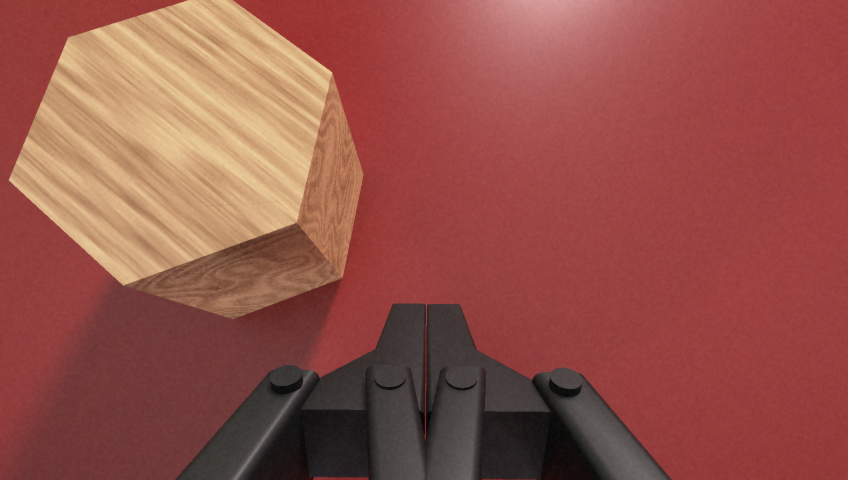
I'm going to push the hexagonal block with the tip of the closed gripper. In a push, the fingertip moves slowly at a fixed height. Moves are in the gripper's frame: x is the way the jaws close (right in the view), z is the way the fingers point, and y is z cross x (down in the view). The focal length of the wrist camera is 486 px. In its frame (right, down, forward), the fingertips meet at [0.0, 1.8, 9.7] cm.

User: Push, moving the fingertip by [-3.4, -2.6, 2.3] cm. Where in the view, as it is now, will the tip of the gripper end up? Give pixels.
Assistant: [271, 170]

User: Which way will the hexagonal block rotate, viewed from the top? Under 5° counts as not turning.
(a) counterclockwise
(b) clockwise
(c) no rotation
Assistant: a

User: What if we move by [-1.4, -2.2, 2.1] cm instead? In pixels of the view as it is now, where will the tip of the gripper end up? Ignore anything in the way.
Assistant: [362, 191]

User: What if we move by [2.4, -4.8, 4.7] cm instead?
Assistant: [528, 57]

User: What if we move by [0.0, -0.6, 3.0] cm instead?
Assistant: [426, 241]

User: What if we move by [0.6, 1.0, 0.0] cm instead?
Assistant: [453, 374]

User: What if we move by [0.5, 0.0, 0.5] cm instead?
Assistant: [452, 317]

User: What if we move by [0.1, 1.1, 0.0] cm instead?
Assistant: [429, 377]
